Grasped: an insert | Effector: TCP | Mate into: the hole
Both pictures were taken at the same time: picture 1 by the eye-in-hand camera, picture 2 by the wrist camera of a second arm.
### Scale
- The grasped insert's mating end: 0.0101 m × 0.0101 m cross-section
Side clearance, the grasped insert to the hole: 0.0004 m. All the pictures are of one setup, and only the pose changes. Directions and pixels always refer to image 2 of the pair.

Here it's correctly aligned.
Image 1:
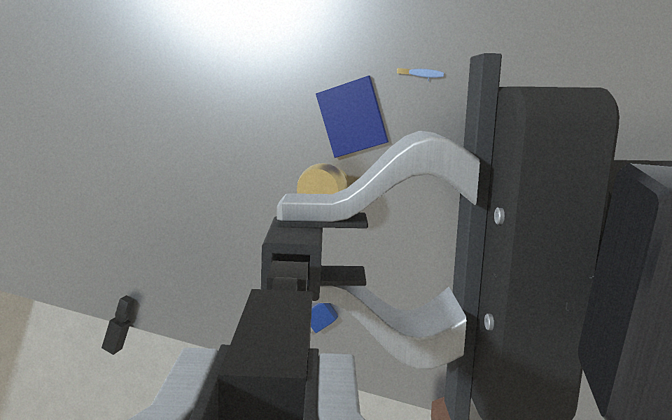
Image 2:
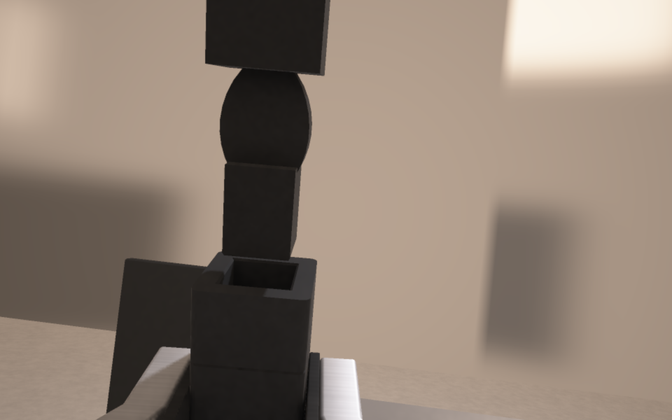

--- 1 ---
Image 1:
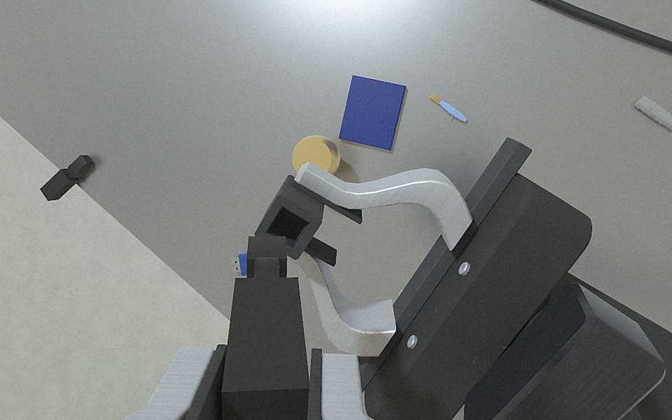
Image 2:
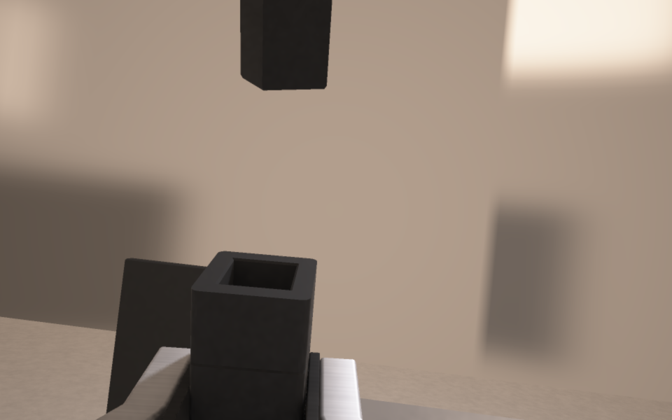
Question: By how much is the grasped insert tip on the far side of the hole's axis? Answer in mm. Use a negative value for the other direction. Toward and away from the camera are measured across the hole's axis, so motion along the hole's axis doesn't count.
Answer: 3.6
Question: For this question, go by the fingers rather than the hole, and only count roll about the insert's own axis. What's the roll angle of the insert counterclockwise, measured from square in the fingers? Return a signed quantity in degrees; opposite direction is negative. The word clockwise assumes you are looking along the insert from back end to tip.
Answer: 0
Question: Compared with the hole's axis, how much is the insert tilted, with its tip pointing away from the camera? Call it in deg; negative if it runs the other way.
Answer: 10
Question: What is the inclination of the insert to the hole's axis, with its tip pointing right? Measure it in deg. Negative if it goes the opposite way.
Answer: 2
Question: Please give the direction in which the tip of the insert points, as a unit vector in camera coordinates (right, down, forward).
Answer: [-0.07, 0.91, 0.41]
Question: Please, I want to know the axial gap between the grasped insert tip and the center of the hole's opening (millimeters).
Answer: 29.7
